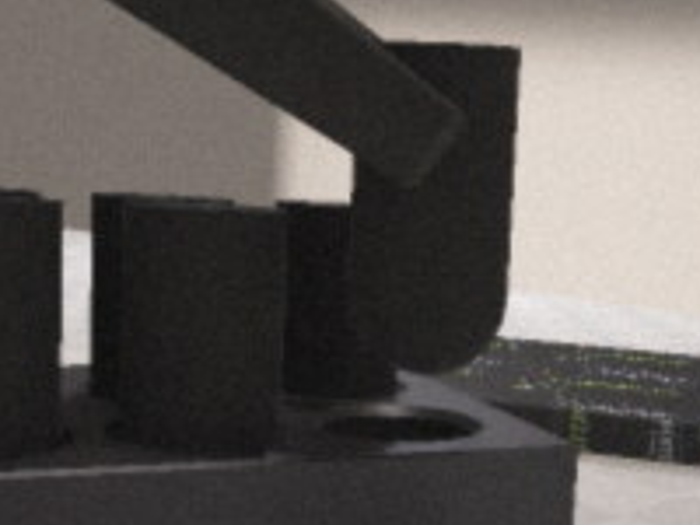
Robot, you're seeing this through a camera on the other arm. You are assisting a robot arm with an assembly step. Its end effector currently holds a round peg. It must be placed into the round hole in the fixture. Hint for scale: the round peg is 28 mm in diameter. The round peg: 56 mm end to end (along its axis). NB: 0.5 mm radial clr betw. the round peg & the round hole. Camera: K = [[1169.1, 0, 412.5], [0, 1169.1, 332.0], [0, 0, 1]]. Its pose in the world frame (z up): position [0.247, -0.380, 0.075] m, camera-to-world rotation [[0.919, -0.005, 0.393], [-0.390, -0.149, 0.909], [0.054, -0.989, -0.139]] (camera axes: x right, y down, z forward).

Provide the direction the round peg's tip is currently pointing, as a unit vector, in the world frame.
[0.04, 0.05, -1.00]
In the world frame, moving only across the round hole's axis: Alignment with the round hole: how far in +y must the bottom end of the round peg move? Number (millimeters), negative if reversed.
12.8
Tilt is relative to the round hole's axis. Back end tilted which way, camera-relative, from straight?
Toward the camera.
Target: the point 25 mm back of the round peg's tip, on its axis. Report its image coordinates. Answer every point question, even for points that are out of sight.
[430, 232]
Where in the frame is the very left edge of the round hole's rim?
[321, 417]
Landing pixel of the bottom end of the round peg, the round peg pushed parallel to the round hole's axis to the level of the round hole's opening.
[421, 437]
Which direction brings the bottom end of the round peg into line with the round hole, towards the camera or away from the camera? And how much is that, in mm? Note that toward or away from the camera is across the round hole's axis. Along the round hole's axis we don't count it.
Hard to tell from this view: somewhere between 3.0 mm away and 16.0 mm away. A closer look or another angle would help.
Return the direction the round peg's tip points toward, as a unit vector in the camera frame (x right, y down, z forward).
[-0.04, 0.98, 0.20]
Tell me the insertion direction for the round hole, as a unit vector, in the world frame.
[0.00, 0.00, -1.00]
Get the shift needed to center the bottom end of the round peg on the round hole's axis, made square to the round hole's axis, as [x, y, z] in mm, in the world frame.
[0.7, 12.8, 0.0]
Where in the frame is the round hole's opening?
[397, 421]
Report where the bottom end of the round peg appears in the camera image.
[425, 372]
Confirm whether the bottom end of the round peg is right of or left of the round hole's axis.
Right
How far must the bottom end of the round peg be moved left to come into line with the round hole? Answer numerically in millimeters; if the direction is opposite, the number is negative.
4.5
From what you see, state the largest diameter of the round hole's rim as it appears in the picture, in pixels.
152 px
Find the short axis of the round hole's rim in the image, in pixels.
33 px
